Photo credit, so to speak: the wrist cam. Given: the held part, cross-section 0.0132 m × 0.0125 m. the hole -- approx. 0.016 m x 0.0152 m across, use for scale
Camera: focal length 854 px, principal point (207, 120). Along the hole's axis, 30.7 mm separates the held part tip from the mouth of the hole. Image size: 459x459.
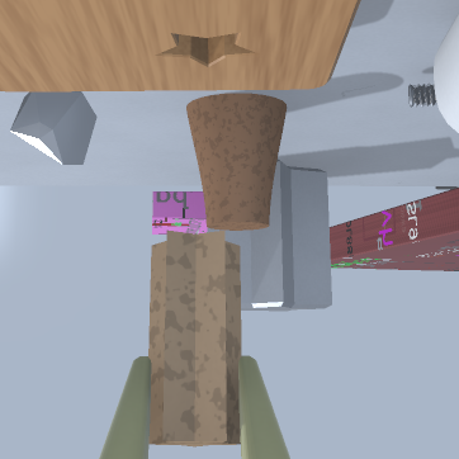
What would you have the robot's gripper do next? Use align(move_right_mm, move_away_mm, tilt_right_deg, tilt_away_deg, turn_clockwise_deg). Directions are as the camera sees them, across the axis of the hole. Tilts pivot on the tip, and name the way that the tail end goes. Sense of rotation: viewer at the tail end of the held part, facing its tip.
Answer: align(1.8, 2.4, 0, 9, -2)
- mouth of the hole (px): (207, 49)
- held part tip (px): (195, 241)
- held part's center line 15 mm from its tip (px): (195, 345)
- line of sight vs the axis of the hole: 70°
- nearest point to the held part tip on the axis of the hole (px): (207, 243)
